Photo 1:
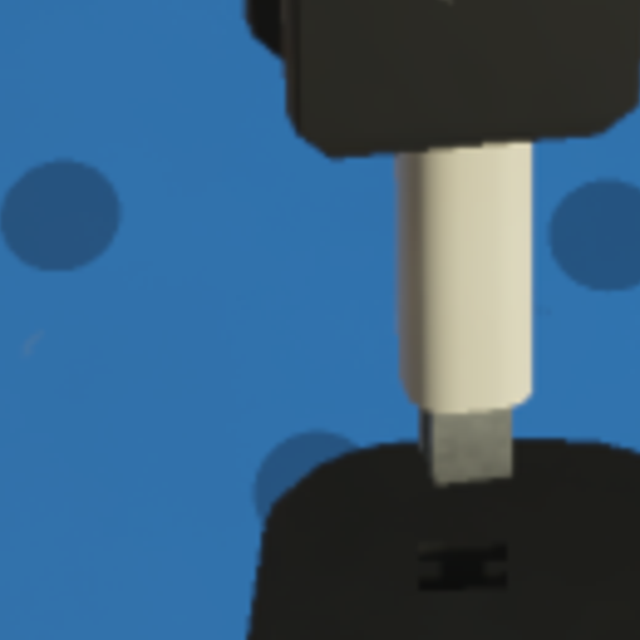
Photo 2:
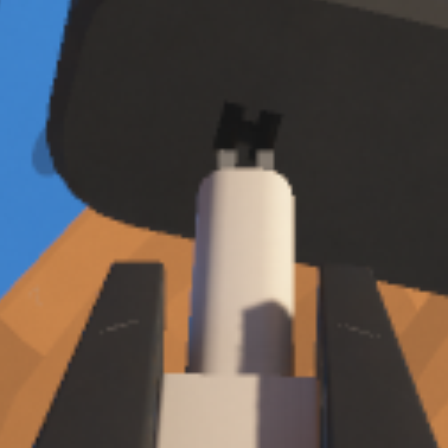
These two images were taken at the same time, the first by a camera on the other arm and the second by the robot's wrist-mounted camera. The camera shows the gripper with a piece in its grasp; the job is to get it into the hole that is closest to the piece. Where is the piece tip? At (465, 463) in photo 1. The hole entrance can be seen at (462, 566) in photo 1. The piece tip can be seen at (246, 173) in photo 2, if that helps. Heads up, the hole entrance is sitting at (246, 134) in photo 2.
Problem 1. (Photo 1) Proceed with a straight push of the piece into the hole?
Not yet. Turn the piece 13° clockwise, as seen from its tail end. Then slide it straight in.
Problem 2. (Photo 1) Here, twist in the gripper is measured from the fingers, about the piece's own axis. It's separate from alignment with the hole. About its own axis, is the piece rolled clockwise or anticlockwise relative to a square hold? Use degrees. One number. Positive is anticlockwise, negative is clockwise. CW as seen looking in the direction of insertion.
0
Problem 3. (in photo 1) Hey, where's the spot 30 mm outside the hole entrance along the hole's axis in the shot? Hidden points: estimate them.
(458, 6)
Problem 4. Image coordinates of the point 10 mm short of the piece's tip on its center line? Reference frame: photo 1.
(463, 280)
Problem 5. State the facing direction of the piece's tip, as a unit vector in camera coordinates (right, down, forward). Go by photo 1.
[0.00, 0.94, 0.34]
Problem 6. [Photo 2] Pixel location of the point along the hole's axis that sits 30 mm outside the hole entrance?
(240, 384)
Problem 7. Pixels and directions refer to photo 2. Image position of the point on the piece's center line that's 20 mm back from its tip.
(241, 341)
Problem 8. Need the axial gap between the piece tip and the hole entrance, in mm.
5.9
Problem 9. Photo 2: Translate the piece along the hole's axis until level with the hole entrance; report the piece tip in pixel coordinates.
(247, 132)
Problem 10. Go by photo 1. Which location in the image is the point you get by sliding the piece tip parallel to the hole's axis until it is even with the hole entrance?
(465, 566)
